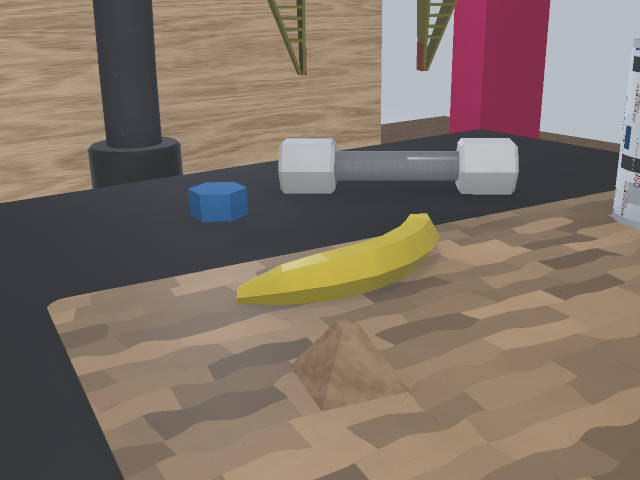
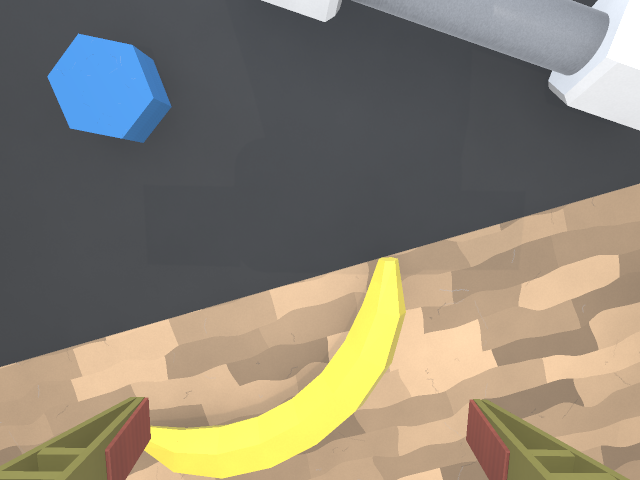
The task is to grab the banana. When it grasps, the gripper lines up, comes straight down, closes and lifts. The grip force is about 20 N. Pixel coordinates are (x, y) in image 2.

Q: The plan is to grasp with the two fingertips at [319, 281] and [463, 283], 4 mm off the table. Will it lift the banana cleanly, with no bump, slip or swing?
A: Yes
